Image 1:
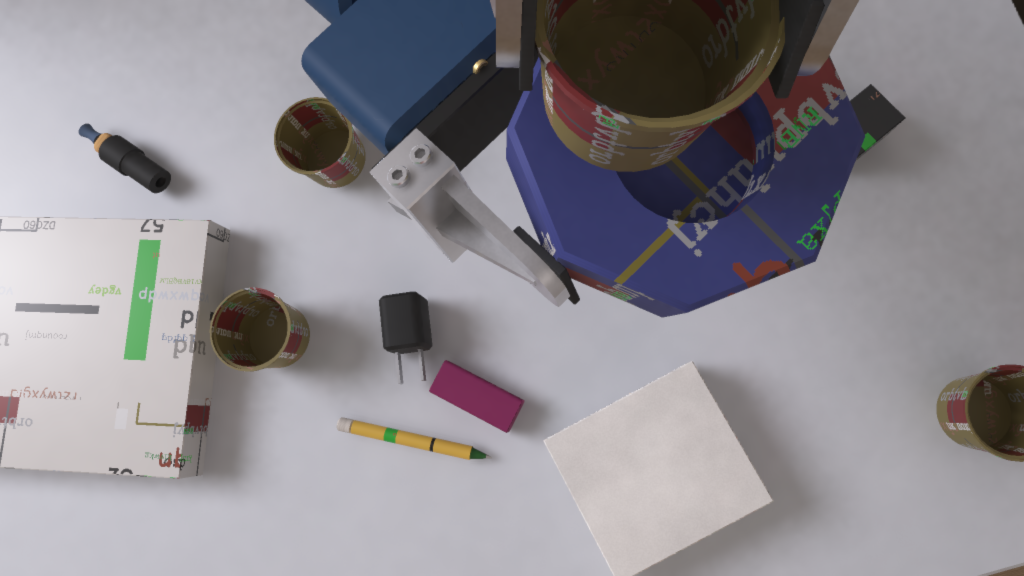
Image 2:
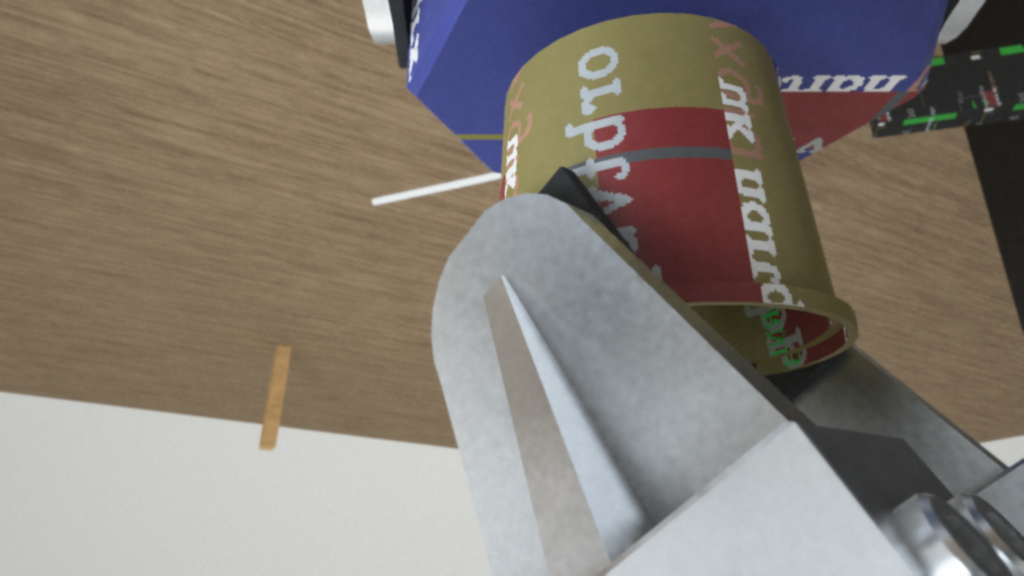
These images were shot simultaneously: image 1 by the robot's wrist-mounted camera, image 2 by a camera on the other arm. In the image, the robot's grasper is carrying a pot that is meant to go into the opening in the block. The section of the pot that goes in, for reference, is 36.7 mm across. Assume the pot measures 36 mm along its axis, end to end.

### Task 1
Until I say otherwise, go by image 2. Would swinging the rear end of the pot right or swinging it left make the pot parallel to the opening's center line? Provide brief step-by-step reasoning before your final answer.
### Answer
Leading end at [636, 104]
20 mm back along its center line: [648, 236]
If it were straight, that would be at [643, 239]
The difference has a component of 5.8 px right
At about 7.75 px/mm, that's 5.8 / 7.75 = 0.7 mm
Its rear end leans asin(0.7 / 20) = 2° that way, so its leading end points left
Answer: left
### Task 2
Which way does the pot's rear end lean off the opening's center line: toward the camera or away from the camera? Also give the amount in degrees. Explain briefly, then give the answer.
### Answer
If it were straight, the pot would be seen about 60° from end-on
It's seen about 57° from end-on
Its rear end leans 60 - 57 = 3° toward the camera, so its leading end points away from the camera
Answer: toward, 3°
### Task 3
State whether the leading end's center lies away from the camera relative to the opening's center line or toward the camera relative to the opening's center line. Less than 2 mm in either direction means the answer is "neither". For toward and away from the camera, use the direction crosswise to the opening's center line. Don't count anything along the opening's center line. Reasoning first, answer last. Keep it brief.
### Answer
Image 2: leading end at [636, 104], opening at [657, 104]
Image 1: leading end at [626, 91], opening at [692, 140]
Let g be the gap along the axis, d the offset away from image 2's camera, and s the offset to the right in image 2
s ≈ -3.1 mm
In image 2 it looks -0.3 mm out along the axis: 0.87 g + 0.5 d + 0.01 s = -0.3
In image 1 it looks -18.1 mm across the axis (right is positive): 0.99 d - 0.15 s = -18.1
Solving: g = 10.5 mm, d = -18.8 mm
Answer: toward
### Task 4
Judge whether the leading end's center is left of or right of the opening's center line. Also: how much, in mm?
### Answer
left, 3.1 mm
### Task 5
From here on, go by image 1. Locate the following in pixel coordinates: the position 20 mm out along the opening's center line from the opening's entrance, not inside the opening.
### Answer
[718, 112]
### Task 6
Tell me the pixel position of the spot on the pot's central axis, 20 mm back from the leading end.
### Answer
[642, 48]
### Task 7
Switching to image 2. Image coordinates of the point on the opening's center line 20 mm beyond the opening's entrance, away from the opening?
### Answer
[664, 215]
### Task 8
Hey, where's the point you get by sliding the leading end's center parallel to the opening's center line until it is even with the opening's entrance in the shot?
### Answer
[632, 38]
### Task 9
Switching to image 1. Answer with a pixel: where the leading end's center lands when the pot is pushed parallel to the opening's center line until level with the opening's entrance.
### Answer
[618, 107]
